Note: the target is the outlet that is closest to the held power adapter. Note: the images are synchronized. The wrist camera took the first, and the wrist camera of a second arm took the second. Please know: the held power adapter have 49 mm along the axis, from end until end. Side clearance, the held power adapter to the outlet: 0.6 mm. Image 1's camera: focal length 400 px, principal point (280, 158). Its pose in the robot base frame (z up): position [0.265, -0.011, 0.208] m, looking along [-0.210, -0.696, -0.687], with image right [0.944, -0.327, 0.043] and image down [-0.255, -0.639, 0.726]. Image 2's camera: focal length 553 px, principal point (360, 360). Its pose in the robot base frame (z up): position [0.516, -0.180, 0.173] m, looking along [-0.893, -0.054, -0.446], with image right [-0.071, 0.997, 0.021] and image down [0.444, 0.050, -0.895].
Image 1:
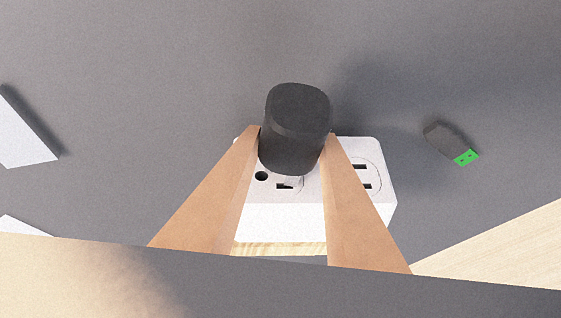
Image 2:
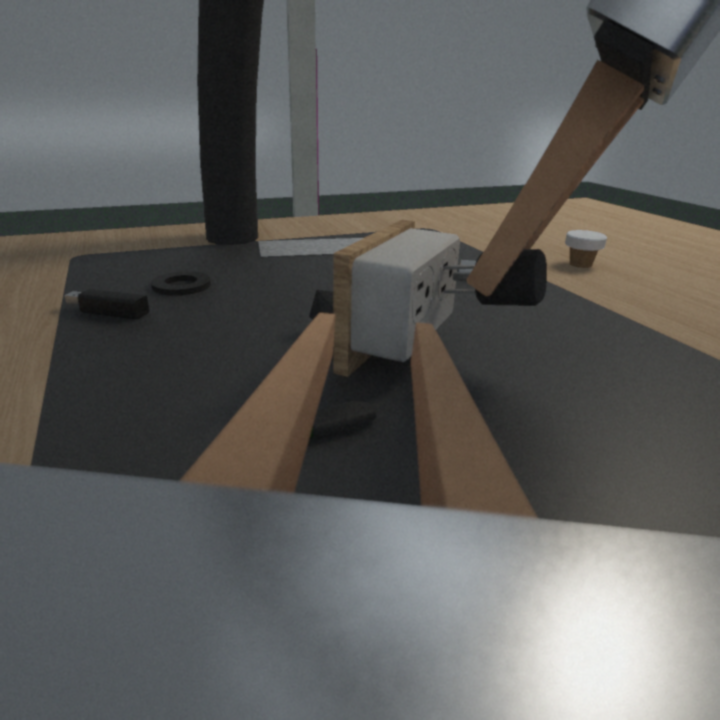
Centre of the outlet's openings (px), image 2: (447, 274)
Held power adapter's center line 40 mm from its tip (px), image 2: (522, 277)
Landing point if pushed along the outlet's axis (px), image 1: (280, 175)
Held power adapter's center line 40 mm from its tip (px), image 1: (296, 121)
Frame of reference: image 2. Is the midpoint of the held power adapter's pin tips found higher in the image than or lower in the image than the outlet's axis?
Lower
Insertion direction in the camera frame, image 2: [-0.90, -0.21, 0.39]
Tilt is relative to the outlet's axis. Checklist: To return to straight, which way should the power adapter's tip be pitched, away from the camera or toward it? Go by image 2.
The tip should be pitched 8.6° toward the camera.
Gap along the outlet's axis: 2.3 mm
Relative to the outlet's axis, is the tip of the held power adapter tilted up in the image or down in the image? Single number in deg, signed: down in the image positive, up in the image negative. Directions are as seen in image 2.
8.8
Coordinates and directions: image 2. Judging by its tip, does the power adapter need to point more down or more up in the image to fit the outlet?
up
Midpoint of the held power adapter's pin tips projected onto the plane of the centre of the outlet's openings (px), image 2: (445, 277)
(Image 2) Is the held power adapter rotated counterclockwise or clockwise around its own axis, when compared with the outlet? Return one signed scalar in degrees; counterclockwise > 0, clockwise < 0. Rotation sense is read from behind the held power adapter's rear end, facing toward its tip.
-7.4
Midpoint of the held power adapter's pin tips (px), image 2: (449, 278)
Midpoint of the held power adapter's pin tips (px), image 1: (280, 172)
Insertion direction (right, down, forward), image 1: [-0.05, 0.69, 0.72]
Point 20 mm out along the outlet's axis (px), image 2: (483, 280)
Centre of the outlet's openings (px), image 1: (273, 175)
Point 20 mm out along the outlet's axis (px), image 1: (275, 146)
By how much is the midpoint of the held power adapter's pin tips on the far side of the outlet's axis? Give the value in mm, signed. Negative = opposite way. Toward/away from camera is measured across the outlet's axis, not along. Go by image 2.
-3.1
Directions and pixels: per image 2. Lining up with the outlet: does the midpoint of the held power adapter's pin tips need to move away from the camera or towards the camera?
Away
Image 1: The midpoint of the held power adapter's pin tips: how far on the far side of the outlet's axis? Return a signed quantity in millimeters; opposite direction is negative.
0.8
